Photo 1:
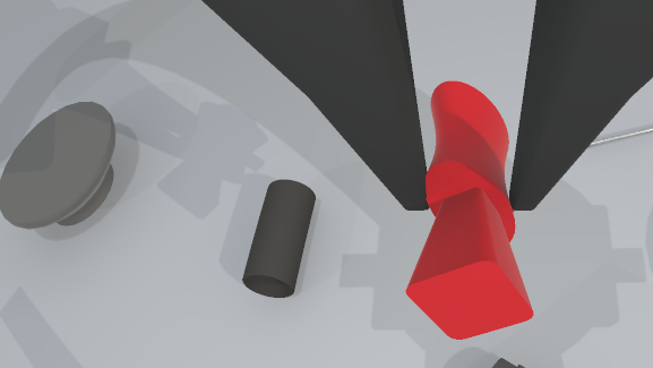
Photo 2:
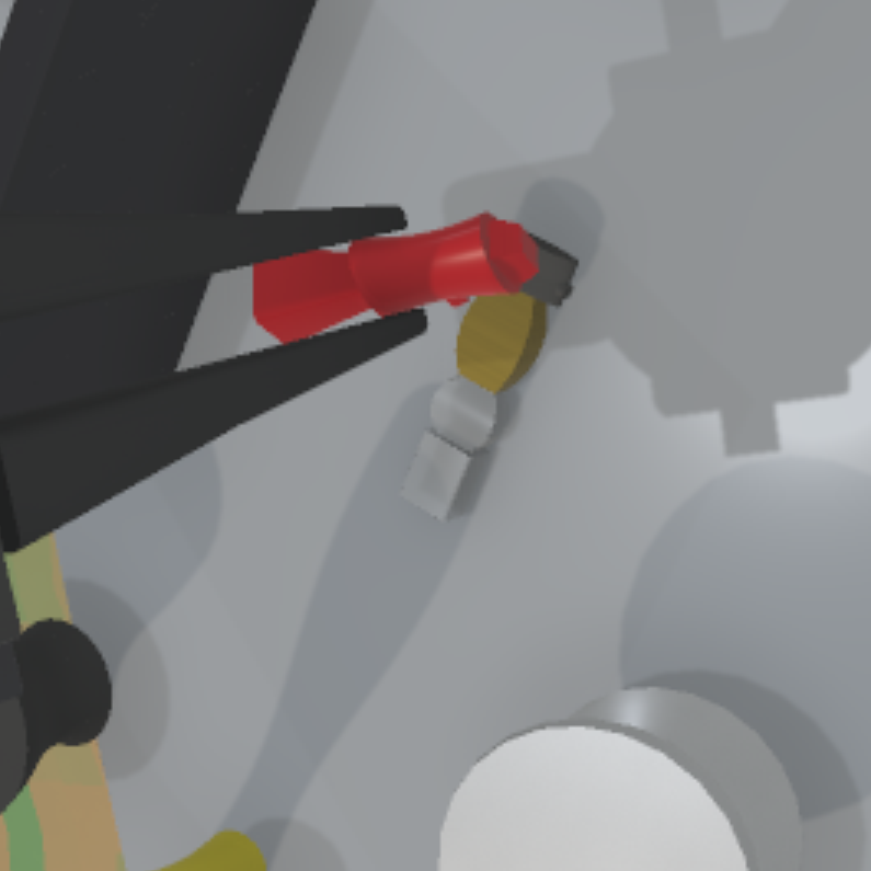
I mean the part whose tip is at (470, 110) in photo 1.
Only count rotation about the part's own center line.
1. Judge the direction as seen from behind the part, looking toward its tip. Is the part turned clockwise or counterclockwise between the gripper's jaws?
Counterclockwise
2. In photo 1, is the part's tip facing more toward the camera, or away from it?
Away
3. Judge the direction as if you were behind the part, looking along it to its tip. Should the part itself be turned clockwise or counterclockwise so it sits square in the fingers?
Clockwise
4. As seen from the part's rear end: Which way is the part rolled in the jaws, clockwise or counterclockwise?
Counterclockwise
